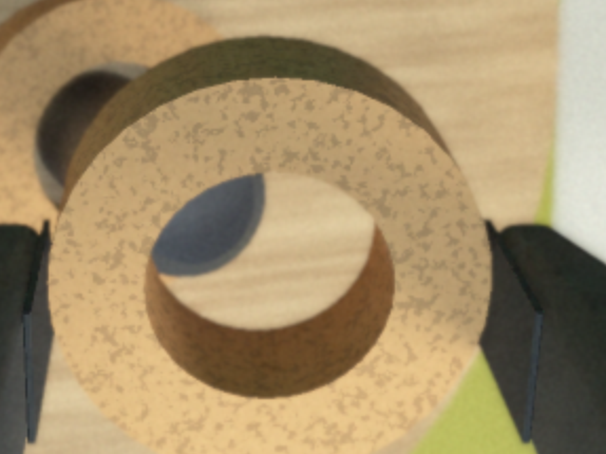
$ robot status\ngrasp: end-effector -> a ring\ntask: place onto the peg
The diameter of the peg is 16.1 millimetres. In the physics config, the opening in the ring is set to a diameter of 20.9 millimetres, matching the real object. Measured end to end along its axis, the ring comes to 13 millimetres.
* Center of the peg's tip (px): (196, 204)
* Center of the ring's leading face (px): (259, 227)
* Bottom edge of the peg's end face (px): (196, 263)
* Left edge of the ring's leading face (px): (60, 218)
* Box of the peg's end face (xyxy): [137, 144, 254, 264]
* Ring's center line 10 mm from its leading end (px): (267, 275)
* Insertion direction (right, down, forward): [-0.29, -0.17, 0.94]
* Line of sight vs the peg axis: 22.2 deg
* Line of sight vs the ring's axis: 24.1 deg
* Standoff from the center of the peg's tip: 9.9 mm
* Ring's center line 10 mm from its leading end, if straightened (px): (301, 255)
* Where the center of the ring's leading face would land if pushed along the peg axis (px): (224, 203)

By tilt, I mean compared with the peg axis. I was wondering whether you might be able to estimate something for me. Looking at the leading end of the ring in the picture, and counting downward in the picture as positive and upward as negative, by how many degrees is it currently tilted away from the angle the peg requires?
-9.5°

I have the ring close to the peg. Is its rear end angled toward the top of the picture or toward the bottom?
Bottom
